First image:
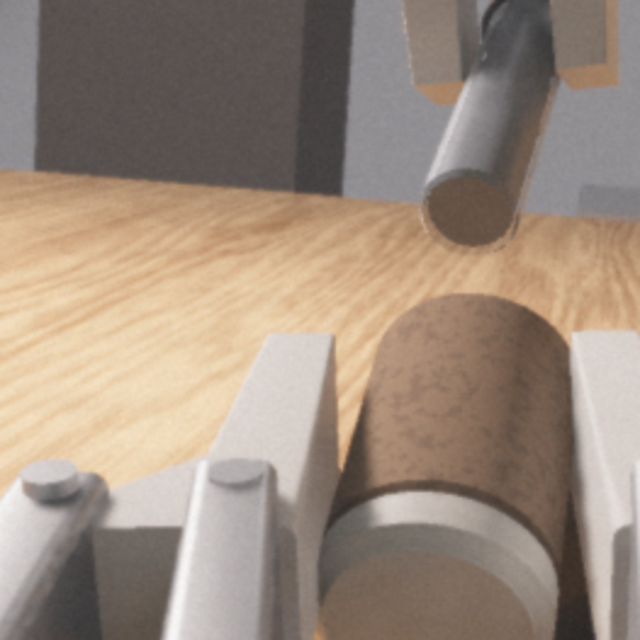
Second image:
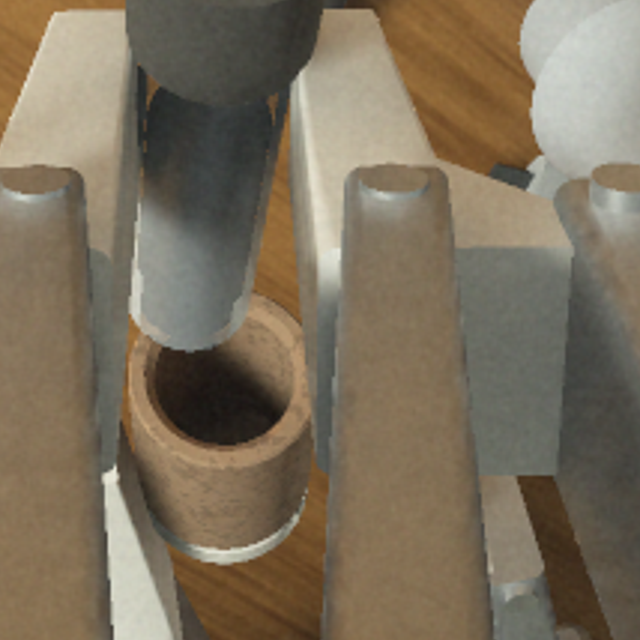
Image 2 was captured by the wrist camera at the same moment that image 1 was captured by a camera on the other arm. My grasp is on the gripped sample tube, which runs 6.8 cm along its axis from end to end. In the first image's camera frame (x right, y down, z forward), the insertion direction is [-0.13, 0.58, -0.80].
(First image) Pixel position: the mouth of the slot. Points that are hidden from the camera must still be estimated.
(476, 376)
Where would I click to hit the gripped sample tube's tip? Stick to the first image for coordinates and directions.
(467, 217)
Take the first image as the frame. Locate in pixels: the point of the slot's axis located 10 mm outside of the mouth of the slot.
(486, 324)
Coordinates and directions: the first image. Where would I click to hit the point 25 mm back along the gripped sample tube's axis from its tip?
(500, 122)
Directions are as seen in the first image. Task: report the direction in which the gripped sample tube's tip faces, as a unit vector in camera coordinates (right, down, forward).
[-0.19, 0.59, -0.79]
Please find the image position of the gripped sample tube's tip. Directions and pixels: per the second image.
(187, 296)
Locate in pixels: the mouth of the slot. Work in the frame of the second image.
(224, 373)
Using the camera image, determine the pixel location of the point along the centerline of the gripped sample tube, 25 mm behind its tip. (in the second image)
(201, 185)
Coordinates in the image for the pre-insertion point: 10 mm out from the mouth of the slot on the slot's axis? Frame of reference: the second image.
(225, 340)
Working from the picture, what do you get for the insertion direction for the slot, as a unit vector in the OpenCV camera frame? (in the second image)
[0.02, 0.54, 0.84]
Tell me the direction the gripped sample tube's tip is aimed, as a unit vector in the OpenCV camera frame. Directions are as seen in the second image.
[-0.04, 0.54, 0.84]
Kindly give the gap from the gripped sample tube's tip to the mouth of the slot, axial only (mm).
29.4
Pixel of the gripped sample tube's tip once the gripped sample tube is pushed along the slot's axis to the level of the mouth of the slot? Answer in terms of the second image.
(190, 401)
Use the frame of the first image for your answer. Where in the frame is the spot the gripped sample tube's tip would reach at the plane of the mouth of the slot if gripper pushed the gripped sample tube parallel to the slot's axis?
(435, 354)
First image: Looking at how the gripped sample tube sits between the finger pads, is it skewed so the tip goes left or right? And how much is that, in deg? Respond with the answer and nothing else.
4° left
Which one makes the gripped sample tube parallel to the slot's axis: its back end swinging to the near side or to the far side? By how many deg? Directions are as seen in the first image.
1° to the far side
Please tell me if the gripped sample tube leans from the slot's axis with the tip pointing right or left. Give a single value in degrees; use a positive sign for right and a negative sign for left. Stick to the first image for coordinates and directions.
-3
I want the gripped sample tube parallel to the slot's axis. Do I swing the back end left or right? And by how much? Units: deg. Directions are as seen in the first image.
3° left
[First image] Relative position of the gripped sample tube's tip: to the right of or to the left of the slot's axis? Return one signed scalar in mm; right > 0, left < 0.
-5.0
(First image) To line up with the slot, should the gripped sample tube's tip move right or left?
right
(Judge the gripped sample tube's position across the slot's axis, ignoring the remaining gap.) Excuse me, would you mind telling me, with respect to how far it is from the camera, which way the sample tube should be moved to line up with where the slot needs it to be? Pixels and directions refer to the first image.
Farther from the camera
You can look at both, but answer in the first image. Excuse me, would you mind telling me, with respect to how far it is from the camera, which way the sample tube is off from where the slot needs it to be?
Too near the camera
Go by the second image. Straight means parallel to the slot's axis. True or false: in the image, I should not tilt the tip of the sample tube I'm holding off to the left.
True
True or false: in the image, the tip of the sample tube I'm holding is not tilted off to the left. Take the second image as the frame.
False
